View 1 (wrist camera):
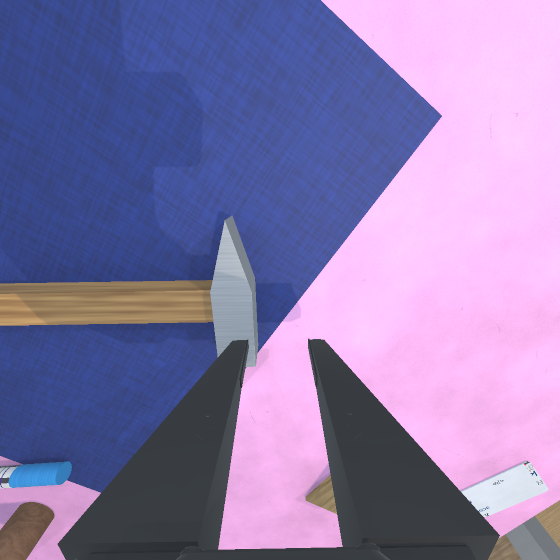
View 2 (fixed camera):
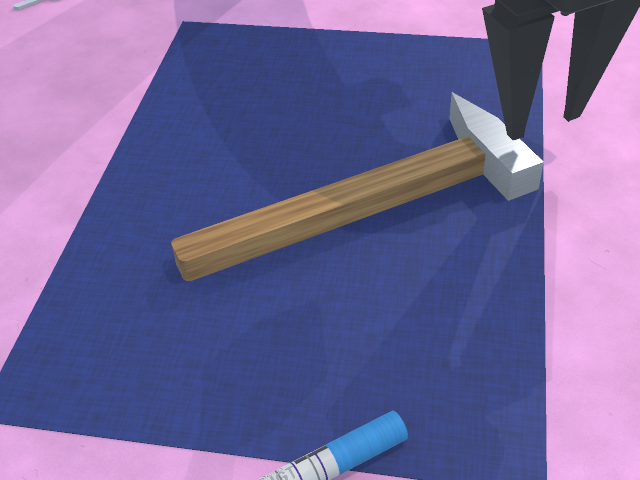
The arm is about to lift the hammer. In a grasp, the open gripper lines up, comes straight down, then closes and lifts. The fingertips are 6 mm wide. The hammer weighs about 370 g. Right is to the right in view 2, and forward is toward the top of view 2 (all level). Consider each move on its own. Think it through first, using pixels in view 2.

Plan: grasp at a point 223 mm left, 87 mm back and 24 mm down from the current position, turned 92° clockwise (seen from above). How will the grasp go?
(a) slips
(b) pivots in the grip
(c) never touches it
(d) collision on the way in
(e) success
Open fingertips: [190, 239] and [207, 276]
Their height above the table: 7 mm
Way in: clear.
The fingers overlap it by 11 mm from their tips.
Width at the pads: 21 mm
Once gripped, the pads press on it head-on.
Weight: about 370 g
Center of mass: [473, 156], 196 mm horizontally from the middle of where it's gripped
That's more twist than the pads can resist.
Answer: b

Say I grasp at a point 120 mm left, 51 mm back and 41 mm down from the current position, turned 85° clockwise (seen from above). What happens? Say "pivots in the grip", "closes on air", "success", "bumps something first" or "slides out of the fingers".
Open fingertips: [351, 215] and [379, 247]
Their height above the table: -10 mm
Way in: a finger hits the hammer at [347, 186].
Answer: bumps something first
